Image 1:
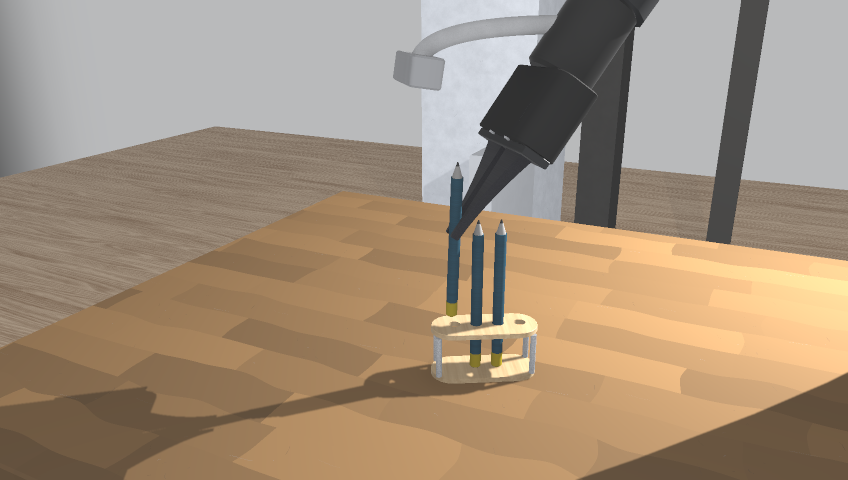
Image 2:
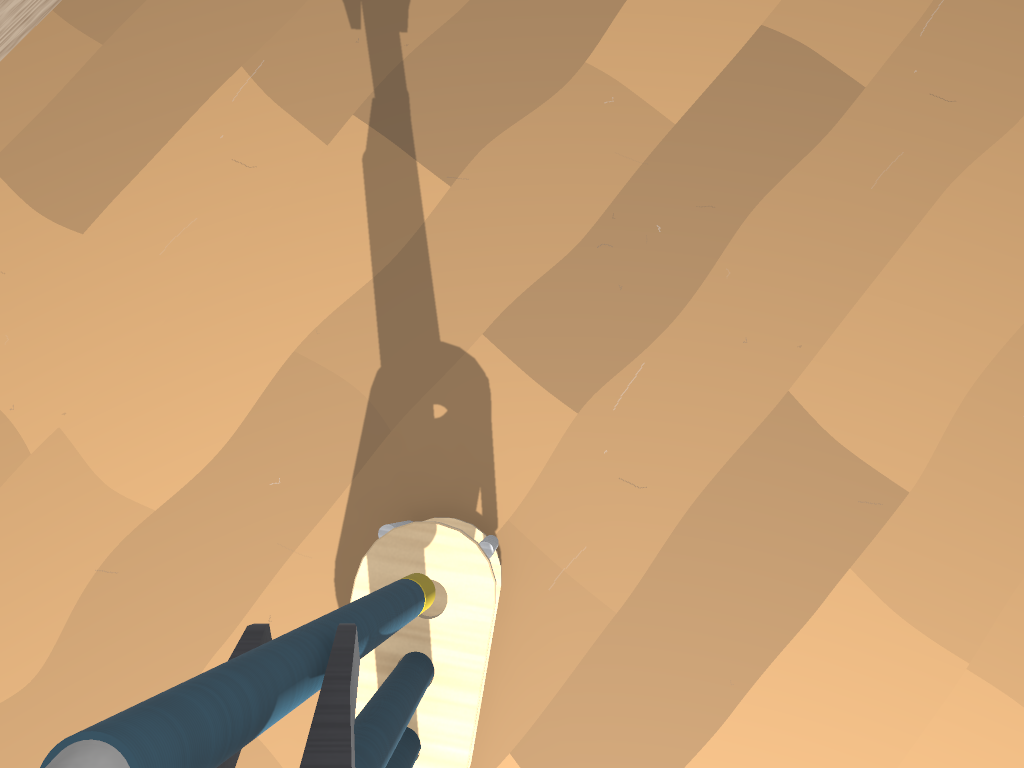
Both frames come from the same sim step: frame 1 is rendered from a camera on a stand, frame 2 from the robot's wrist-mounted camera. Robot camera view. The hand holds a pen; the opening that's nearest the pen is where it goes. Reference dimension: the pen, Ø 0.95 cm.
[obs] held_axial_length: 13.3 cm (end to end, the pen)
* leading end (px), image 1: (451, 314)
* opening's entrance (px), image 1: (454, 324)
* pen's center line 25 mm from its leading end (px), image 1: (452, 288)
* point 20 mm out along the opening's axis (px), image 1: (454, 302)
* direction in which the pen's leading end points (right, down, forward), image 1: [-0.02, 0.91, 0.41]
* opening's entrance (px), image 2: (428, 599)
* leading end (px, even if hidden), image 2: (417, 592)
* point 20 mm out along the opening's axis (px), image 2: (416, 611)
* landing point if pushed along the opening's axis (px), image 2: (423, 587)
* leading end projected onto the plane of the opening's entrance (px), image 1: (451, 325)

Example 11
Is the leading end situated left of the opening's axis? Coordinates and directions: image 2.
yes

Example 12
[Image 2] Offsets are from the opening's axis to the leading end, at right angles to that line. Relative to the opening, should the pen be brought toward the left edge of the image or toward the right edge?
It should be brought toward the right edge.

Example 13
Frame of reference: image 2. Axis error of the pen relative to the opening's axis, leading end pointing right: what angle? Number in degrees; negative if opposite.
4

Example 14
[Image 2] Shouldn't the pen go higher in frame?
No

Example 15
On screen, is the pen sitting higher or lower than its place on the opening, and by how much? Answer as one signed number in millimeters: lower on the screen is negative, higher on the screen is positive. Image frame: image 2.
+3 mm

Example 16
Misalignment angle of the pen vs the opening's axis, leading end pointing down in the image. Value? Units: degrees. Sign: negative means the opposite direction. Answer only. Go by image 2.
0

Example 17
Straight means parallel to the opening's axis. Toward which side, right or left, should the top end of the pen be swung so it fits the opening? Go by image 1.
left

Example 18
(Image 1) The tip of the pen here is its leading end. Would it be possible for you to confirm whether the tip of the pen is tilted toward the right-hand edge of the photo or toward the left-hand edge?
It is tilted toward the left-hand edge.
